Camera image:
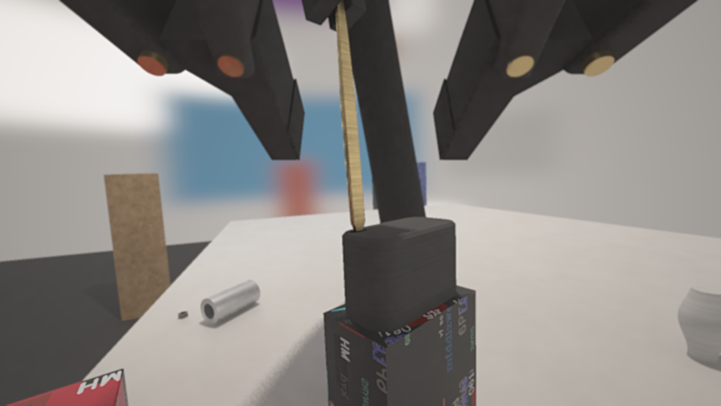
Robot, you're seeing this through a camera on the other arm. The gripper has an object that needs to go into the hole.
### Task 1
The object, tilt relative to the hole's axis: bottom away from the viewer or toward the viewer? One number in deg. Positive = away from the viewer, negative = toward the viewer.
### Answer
-2
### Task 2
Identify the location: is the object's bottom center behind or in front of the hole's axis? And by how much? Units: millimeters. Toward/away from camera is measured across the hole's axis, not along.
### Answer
Can't tell exactly from this view: probably between 2.0 mm in front and 9.0 mm behind. A closer look or another angle would help.
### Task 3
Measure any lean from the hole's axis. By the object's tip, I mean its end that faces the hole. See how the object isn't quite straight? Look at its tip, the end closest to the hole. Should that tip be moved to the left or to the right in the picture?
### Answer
Left
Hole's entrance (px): x=358, y=230
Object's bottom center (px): x=358, y=230
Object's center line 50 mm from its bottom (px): x=350, y=128
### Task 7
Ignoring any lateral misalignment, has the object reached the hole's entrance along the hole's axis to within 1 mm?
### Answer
Yes
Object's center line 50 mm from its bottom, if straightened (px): x=354, y=127
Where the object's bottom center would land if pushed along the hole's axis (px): x=358, y=230
